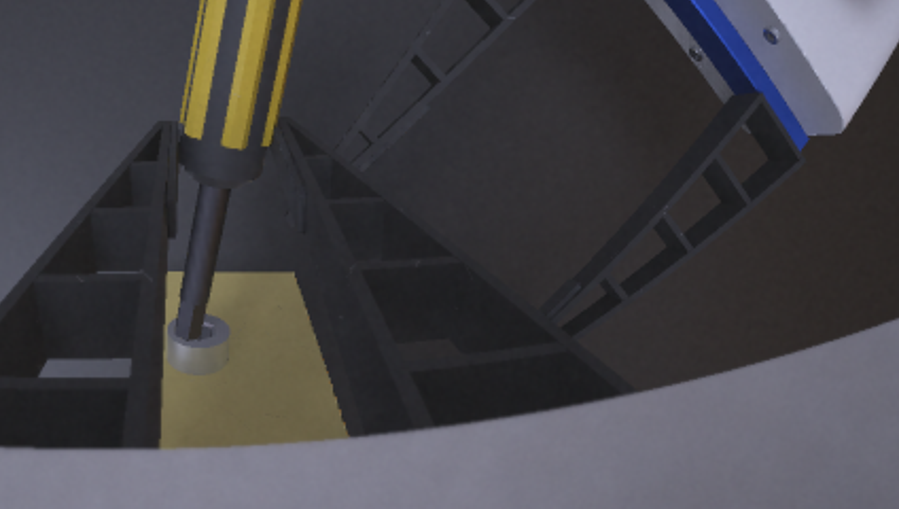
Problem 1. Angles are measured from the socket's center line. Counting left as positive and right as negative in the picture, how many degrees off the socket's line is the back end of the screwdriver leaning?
-7.3°
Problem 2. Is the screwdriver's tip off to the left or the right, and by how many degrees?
The left, 7.3°
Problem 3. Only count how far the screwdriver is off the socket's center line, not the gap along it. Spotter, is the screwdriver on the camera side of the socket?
Yes
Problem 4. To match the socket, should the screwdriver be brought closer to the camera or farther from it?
Farther
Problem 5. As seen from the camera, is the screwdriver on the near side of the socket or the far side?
near
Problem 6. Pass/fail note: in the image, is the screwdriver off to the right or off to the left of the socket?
Off to the left
